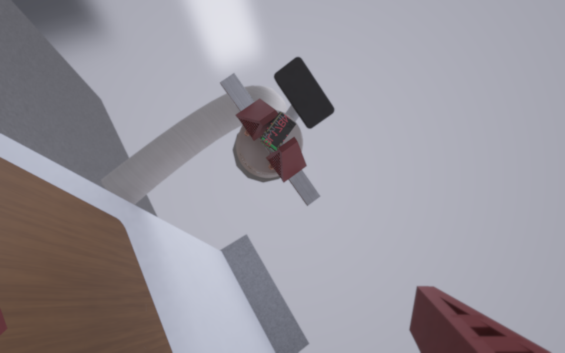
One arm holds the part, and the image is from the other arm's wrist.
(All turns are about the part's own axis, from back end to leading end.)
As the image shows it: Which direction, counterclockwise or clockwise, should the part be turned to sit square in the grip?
Clockwise
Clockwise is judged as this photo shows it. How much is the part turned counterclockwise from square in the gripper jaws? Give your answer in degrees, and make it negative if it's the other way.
18
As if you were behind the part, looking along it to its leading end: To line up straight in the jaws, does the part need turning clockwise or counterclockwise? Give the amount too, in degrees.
18 degrees counterclockwise
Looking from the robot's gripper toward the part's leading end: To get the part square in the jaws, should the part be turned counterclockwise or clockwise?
Counterclockwise
